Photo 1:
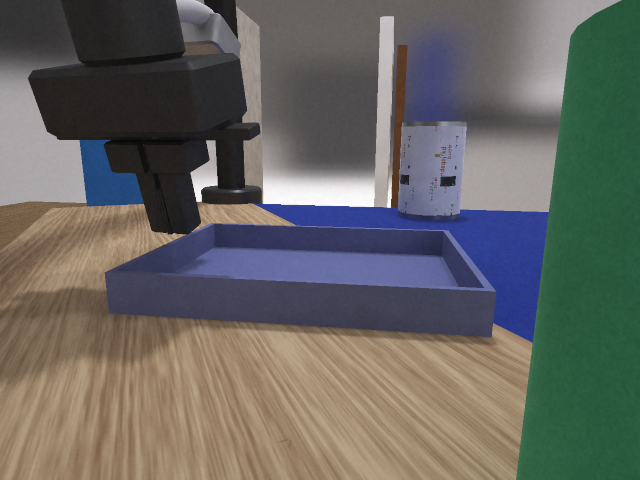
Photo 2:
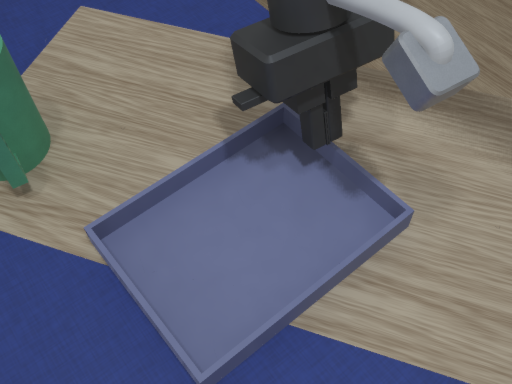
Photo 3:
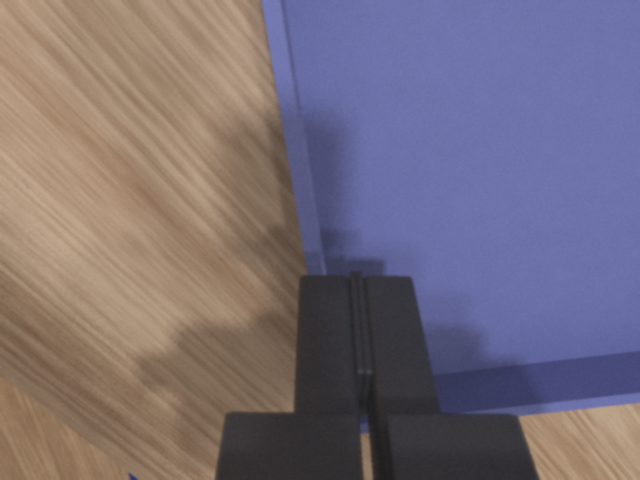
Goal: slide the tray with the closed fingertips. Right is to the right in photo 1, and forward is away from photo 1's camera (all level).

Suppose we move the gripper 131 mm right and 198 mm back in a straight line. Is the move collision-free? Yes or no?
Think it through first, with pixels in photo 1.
Path of the gripper's tip: (177, 228) to (577, 460)
Height above the table: 33 mm to 33 mm
After 163 mm, the body of the gripper hits the mug at (605, 109).
Answer: No
